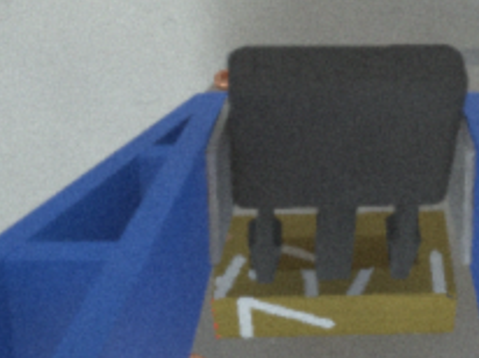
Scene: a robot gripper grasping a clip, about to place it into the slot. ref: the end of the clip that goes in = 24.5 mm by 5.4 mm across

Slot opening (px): (333, 252)
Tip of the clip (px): (331, 265)
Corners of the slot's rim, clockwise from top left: (250, 237), (415, 233), (419, 267), (247, 271)
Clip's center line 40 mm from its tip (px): (348, 68)
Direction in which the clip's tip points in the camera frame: [-0.06, 0.75, 0.66]
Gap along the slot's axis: 2.7 mm
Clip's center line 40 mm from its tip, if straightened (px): (327, 50)
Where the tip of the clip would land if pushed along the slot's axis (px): (332, 277)
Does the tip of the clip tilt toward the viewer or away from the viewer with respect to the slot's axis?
Away
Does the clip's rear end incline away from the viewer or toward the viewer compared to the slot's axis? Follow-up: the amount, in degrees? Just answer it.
Toward, 5 degrees
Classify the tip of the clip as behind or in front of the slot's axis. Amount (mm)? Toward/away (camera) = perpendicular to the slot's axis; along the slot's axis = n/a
In front, 4.9 mm
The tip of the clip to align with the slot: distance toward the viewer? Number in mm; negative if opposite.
-4.9
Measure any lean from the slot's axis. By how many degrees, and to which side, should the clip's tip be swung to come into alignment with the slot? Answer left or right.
4 degrees, right
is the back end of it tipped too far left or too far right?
right
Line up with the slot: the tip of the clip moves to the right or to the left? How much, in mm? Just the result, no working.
Right, 0.3 mm
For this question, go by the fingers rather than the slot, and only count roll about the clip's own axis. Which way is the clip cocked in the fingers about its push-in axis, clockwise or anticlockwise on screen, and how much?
anticlockwise, 5°
